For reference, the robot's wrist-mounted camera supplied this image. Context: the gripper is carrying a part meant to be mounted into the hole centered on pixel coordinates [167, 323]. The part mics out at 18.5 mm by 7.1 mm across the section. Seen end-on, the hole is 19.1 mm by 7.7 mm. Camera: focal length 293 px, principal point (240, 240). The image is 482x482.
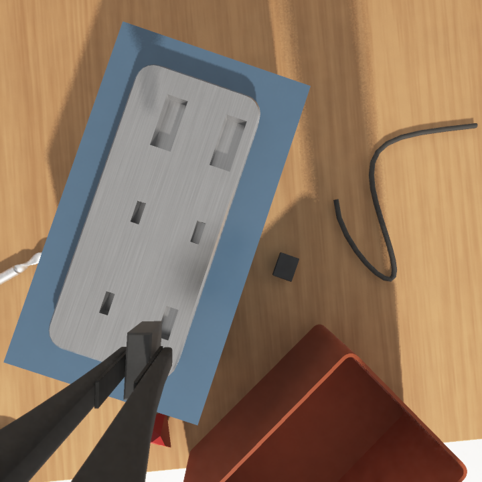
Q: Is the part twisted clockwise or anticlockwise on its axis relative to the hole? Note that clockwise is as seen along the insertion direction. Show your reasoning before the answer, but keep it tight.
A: Across its leading end, its midline runs from (142, 347) to (159, 346)
Matched to the hole, that would run from (143, 344) to (159, 349)
So it's rolled about 17° anticlockwise
Final answer: anticlockwise
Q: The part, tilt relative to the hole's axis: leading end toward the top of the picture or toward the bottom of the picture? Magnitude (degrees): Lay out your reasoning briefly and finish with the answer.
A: Leading end at (151, 346)
20 mm back along its center line: (140, 362)
If it were straight, that would be at (131, 370)
The difference has a component of 6.9 px toward the top of the picture
At about 3.38 px/mm, that's 6.9 / 3.38 = 2.0 mm
Its rear end leans asin(2.0 / 20) = 6° that way, so its leading end points toward the bottom of the picture
Final answer: down, 6°
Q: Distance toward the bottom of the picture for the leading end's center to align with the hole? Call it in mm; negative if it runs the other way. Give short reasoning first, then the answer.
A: Leading end at (151, 346), hole at (167, 323)
Gap along the axis ≈ 68.3 mm
Pushed straight in, it lands at (183, 307)
Its miss has a component of 15.6 px toward the top of the picture
Scale that way ≈ 1.68 px/mm
Offset = 15.6 / 1.68 = 9.3 mm
Final answer: 9.3
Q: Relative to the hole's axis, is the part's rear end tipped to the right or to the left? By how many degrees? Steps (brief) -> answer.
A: Leading end at (151, 346)
20 mm back along its center line: (140, 362)
If it were straight, that would be at (131, 370)
The difference has a component of 7.8 px to the right
At about 3.39 px/mm, that's 7.8 / 3.39 = 2.3 mm
Its rear end leans asin(2.3 / 20) = 7° that way, so its leading end points to the left
Final answer: right, 7°
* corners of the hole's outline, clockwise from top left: (166, 305), (178, 309), (168, 340), (155, 336)
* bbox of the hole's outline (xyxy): [155, 305, 178, 340]
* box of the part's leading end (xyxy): [141, 322, 160, 372]
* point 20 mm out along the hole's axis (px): (158, 333)
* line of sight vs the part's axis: 15°
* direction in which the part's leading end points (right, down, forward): [-0.14, 0.12, 0.98]
